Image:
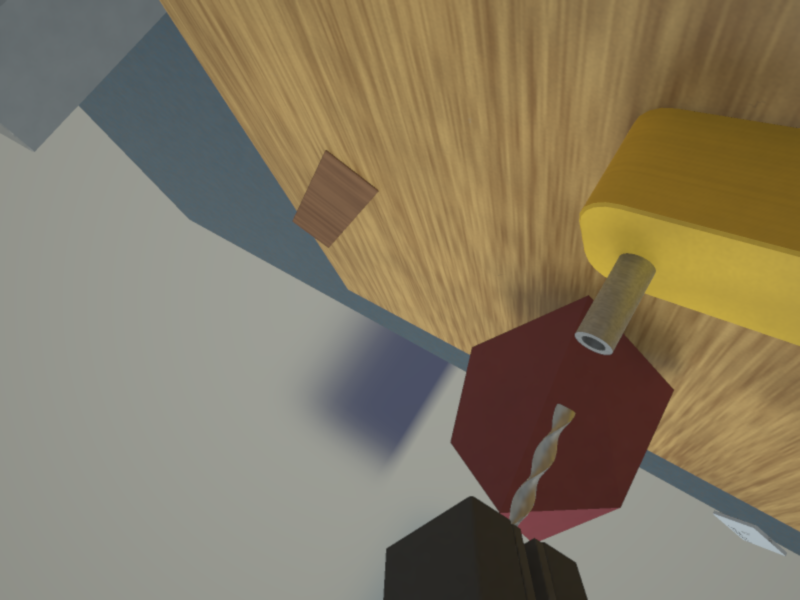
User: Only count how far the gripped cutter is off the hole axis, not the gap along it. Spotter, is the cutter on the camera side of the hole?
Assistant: Yes

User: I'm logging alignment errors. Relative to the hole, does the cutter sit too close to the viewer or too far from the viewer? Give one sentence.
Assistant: It sits too close to the viewer.

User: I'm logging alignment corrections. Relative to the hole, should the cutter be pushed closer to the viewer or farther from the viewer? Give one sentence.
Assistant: It should be pushed farther from the viewer.

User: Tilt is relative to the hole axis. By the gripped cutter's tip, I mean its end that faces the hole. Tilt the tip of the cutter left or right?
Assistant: Right

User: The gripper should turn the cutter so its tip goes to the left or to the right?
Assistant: So the tip goes to the right.

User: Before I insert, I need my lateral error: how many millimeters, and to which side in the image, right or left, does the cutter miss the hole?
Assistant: 1 mm, right
